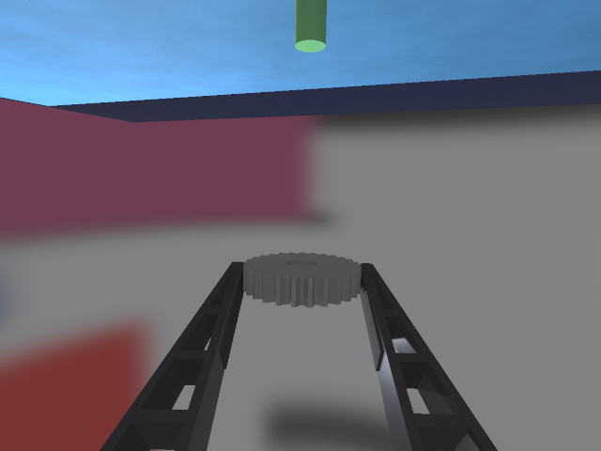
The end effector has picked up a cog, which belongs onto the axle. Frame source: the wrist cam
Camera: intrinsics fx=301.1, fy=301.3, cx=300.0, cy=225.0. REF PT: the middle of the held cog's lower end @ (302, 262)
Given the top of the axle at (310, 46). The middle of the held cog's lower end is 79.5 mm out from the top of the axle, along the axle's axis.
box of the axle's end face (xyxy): [294, 40, 325, 52]
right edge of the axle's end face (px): (325, 46)
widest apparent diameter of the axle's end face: 31 px
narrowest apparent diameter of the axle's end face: 12 px
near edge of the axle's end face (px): (310, 39)
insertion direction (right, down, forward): [0.01, -0.98, -0.19]
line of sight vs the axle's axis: 70 deg
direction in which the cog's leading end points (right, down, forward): [0.02, -1.00, -0.09]
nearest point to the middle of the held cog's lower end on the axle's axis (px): (307, 260)
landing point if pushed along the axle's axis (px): (304, 41)
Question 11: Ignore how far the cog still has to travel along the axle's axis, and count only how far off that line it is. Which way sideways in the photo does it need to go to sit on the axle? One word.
right
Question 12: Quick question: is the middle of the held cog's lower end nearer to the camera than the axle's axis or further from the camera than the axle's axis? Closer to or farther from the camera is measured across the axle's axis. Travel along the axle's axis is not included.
nearer
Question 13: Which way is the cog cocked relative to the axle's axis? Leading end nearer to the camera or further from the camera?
further
